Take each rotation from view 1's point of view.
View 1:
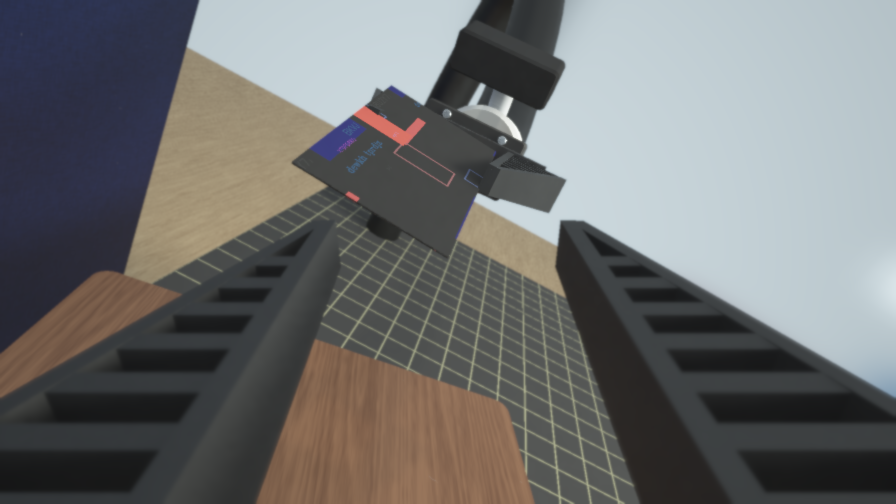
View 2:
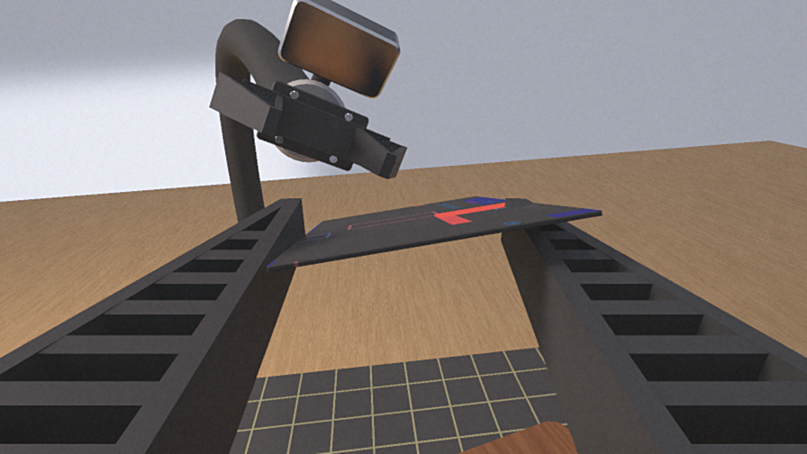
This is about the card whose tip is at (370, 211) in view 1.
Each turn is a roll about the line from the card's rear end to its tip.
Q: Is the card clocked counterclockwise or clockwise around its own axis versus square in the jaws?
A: clockwise
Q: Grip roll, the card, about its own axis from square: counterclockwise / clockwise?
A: clockwise
